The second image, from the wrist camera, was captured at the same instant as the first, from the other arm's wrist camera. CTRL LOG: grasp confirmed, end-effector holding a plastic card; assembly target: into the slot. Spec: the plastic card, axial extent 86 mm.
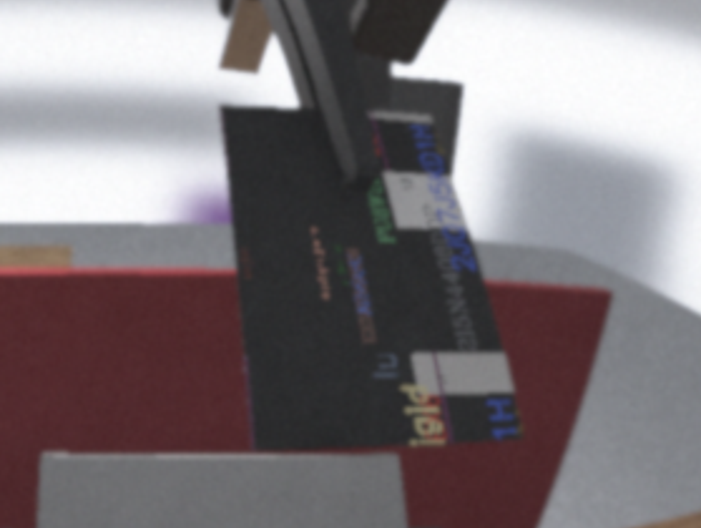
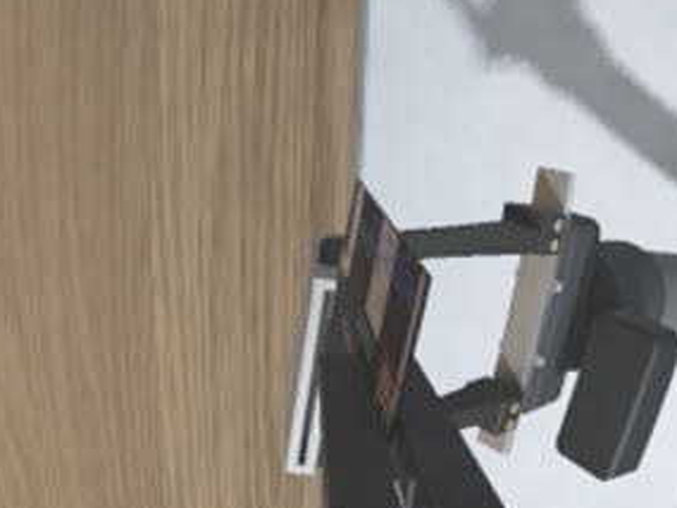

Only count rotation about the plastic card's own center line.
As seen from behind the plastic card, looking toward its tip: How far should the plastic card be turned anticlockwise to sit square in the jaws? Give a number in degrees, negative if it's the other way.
8
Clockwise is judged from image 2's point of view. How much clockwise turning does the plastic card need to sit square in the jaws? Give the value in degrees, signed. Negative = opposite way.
-8
